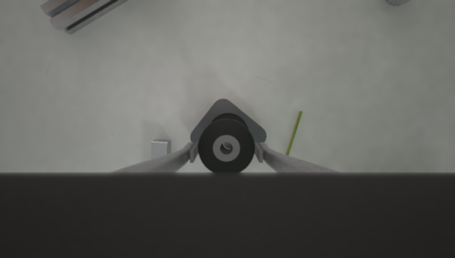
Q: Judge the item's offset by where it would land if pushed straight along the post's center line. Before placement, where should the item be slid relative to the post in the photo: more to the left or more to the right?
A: It should be slid more to the right.
